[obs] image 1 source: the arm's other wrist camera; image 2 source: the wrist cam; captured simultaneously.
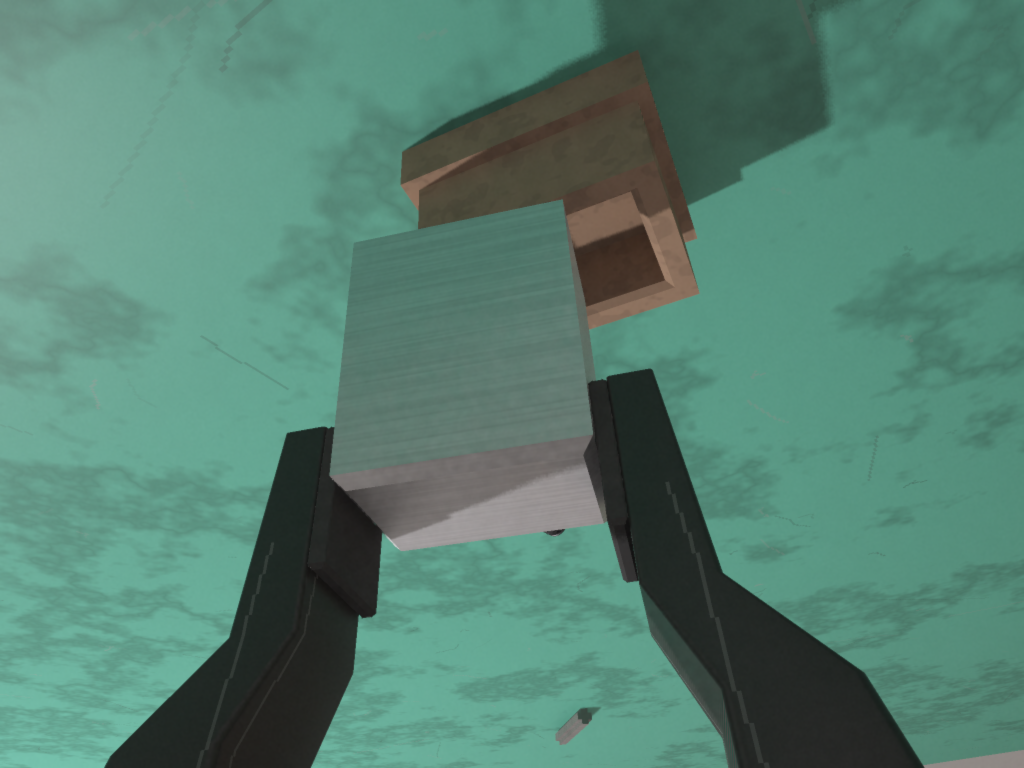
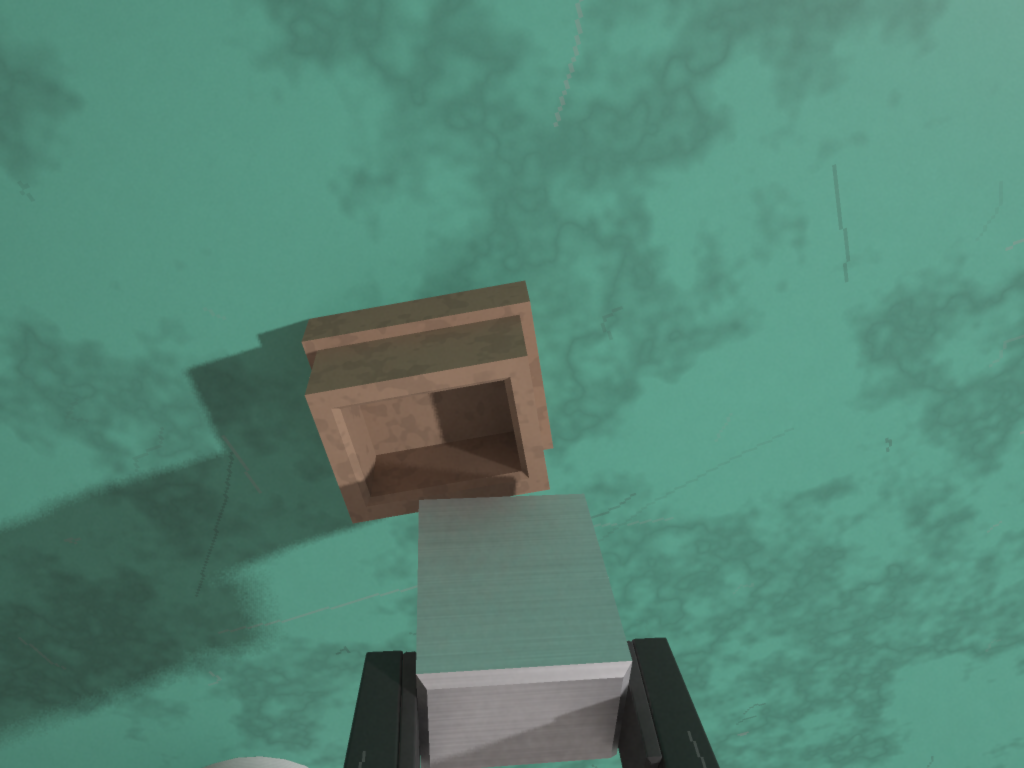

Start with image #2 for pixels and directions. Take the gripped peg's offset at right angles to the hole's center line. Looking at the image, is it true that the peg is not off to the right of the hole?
No

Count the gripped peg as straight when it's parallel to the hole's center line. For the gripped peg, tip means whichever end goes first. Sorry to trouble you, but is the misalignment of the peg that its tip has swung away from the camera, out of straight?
Yes

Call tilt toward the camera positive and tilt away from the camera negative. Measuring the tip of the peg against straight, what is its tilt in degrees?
-2°

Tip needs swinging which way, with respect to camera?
Toward the camera.

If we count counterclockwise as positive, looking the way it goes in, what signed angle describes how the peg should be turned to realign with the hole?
11°

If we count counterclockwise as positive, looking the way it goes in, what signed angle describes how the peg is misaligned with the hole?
-11°

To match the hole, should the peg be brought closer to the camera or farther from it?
Closer

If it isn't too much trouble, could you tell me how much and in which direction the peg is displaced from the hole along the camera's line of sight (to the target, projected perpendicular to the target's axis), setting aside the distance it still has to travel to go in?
12.5 mm away from the camera

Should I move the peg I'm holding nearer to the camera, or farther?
I should move it nearer.
